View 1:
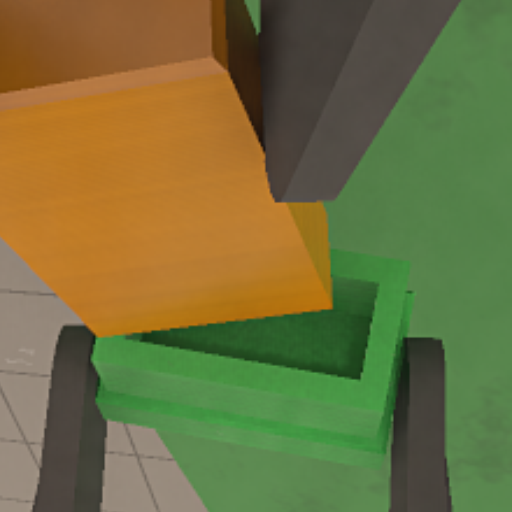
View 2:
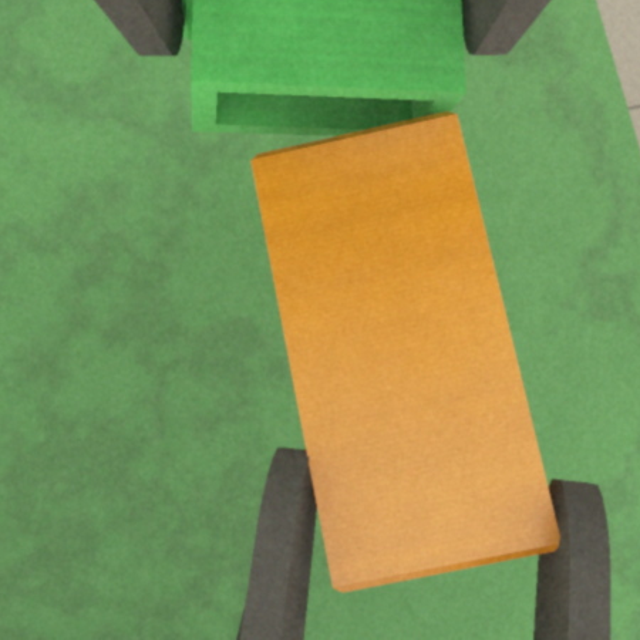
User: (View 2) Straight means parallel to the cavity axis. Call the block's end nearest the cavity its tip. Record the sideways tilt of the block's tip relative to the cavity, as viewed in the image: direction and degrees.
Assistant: Left, 10°

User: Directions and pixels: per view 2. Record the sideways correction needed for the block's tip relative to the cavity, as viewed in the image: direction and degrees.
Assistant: Right, 10°

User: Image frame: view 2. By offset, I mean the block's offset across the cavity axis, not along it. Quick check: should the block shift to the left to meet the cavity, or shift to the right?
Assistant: It should shift to the left.

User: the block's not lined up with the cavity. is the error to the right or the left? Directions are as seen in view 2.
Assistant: to the right

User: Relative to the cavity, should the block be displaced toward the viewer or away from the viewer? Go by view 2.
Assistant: Toward the viewer

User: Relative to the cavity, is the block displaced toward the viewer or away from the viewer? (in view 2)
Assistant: Away from the viewer

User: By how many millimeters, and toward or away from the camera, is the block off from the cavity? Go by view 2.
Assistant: 2.4 mm away from the camera.

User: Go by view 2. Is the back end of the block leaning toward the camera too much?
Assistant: No
